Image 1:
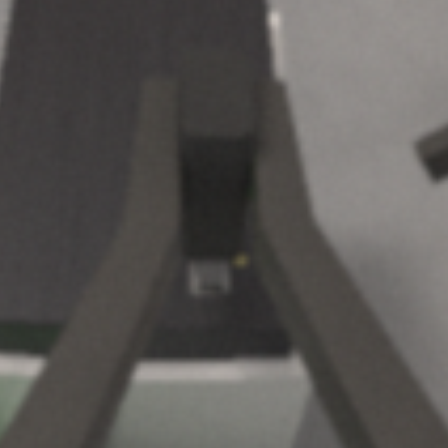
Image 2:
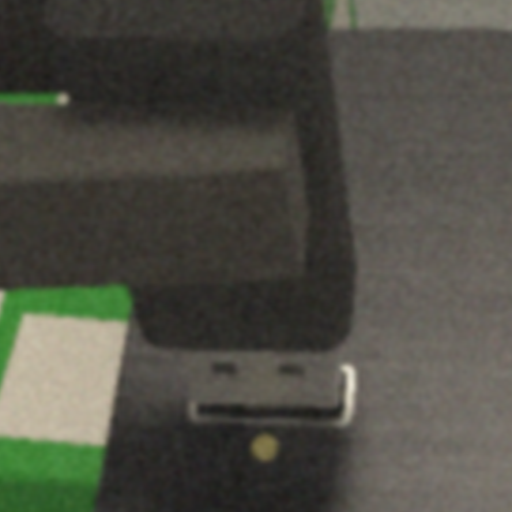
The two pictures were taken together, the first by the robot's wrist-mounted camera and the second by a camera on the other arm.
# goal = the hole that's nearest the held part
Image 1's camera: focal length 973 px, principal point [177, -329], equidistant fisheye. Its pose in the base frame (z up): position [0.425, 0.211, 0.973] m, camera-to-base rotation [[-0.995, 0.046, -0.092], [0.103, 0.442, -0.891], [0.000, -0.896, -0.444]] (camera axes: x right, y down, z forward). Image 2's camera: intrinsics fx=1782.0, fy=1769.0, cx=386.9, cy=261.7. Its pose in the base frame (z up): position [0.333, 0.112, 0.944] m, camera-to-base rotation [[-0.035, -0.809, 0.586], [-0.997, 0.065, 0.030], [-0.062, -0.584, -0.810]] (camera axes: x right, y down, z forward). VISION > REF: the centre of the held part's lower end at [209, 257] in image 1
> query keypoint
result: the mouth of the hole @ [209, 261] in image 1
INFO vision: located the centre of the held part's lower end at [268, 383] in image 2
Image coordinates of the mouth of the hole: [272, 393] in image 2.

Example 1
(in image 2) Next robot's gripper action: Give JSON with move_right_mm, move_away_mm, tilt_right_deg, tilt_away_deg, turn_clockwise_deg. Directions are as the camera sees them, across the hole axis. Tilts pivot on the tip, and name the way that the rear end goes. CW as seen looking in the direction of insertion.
{"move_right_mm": 0.1, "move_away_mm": -0.1, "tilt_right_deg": 0, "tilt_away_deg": 0, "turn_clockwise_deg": 0}
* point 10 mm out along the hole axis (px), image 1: [211, 232]
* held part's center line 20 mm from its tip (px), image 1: [212, 195]
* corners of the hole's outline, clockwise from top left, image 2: [201, 367], [349, 370], [344, 421], [194, 416]
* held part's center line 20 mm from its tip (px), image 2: [236, 238]
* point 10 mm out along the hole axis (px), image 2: [257, 326]
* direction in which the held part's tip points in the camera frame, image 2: [0.06, 0.58, 0.81]
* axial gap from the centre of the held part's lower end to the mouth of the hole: 1.5 mm
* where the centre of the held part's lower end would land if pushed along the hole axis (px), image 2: [270, 392]
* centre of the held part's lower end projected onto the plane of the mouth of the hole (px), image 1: [209, 261]
